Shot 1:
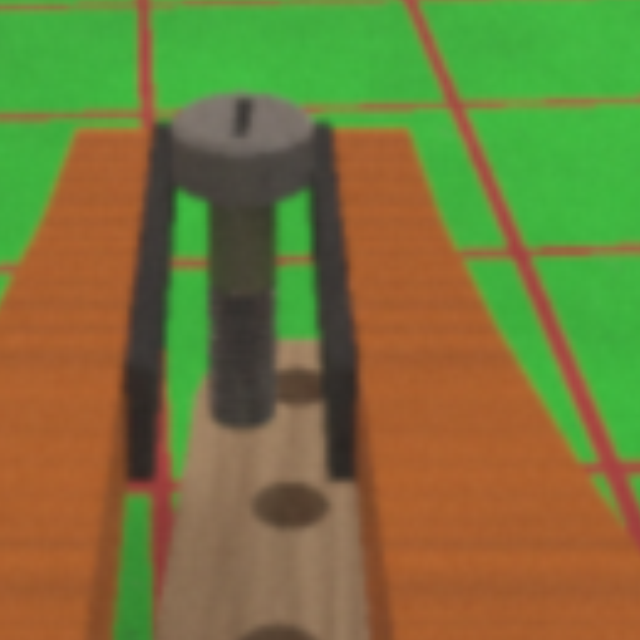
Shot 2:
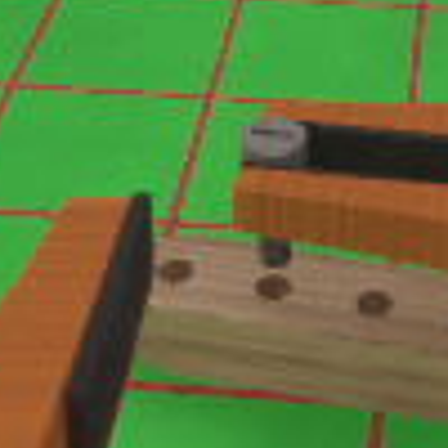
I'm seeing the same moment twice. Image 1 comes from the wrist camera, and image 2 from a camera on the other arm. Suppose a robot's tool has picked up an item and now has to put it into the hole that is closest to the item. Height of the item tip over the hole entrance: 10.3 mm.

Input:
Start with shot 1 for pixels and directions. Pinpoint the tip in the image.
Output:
[242, 413]

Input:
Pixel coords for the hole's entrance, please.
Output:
[289, 505]

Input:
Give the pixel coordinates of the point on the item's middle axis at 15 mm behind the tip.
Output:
[242, 257]

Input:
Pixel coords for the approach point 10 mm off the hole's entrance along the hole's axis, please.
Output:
[290, 407]

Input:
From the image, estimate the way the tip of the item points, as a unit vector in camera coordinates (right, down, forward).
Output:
[0.00, 0.94, 0.35]

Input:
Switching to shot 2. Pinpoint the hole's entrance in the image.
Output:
[273, 287]

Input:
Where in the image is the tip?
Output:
[275, 259]

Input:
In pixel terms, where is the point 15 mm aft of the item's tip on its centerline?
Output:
[273, 192]

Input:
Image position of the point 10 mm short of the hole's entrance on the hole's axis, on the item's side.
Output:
[272, 245]

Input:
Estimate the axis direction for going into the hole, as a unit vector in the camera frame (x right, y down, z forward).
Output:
[-0.02, 0.83, 0.55]

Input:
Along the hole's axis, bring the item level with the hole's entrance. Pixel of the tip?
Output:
[275, 302]

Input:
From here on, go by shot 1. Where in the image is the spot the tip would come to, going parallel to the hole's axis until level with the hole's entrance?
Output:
[242, 514]

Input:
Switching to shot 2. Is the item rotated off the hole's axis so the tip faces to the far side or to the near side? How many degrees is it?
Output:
0 degrees

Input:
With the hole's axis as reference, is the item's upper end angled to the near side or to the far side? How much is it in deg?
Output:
0 degrees

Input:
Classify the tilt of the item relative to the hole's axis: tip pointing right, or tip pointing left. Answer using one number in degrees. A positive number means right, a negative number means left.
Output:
0

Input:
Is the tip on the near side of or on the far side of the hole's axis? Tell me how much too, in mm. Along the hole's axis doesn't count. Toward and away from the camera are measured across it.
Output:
4.3 mm to the near side

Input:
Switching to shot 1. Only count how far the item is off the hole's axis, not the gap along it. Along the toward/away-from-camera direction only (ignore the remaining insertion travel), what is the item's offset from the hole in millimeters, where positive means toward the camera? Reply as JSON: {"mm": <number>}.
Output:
{"mm": 1.3}

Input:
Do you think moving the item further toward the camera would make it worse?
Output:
Yes
